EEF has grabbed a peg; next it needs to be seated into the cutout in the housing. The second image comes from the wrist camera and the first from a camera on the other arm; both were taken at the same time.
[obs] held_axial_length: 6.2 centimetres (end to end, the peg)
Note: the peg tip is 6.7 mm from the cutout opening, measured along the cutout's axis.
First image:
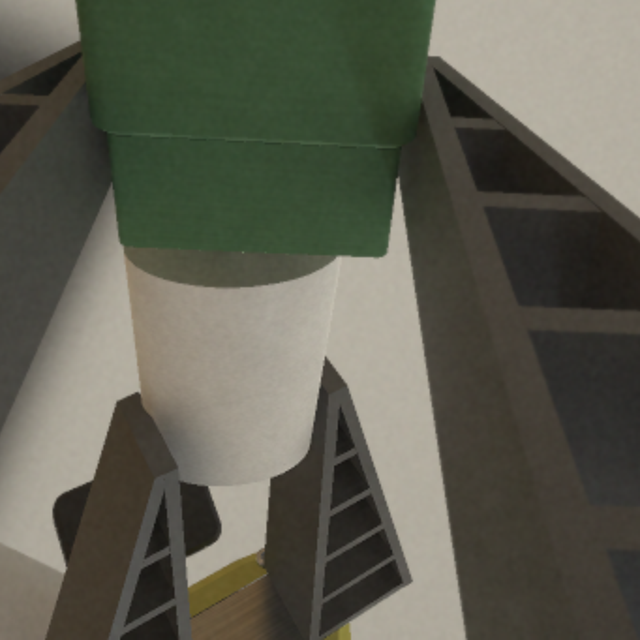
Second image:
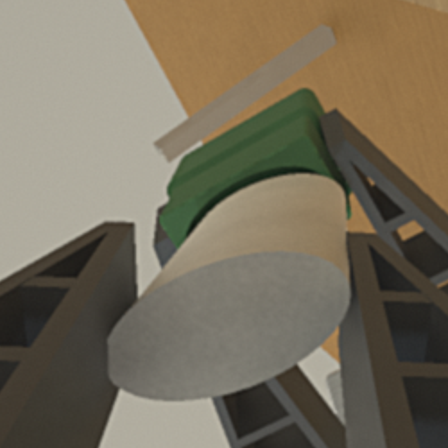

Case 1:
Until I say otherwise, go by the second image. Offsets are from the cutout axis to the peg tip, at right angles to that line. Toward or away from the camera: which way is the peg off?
Toward the camera
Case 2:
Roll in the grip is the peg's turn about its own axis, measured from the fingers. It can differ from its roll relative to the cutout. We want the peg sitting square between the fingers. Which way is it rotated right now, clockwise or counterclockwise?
Right now it's rotated counterclockwise, by 25°.
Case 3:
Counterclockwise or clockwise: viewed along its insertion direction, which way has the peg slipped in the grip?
It has slipped counterclockwise in the grip.
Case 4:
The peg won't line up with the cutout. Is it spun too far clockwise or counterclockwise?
It's spun 7° too far clockwise.
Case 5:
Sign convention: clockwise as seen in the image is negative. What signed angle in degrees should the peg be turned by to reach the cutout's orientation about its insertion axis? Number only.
7
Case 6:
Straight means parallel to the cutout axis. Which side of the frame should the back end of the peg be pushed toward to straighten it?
Right
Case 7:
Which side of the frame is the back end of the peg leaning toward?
Left
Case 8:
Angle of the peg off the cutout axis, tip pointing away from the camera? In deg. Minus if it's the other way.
8
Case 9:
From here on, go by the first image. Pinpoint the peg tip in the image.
(235, 241)
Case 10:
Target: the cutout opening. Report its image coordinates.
(259, 205)
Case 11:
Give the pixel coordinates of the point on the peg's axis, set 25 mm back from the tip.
(233, 339)
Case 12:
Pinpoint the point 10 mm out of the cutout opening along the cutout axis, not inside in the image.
(258, 258)
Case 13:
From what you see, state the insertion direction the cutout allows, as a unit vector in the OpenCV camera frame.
[0.07, -0.81, -0.58]
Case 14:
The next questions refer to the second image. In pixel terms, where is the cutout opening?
(255, 217)
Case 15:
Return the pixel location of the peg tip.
(268, 222)
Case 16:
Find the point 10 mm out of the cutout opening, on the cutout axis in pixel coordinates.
(252, 235)
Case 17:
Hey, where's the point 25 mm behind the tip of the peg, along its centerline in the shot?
(255, 253)
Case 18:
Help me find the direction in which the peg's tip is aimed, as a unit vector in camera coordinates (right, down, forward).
[0.04, -0.31, 0.95]
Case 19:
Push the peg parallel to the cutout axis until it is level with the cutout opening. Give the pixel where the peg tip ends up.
(269, 211)
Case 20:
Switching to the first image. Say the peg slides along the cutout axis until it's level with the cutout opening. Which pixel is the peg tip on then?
(235, 205)
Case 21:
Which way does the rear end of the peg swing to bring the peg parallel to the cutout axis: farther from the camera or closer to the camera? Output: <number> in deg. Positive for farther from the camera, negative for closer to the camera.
-8
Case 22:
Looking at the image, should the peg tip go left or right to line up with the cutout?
Right
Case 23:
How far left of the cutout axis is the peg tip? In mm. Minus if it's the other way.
3.2
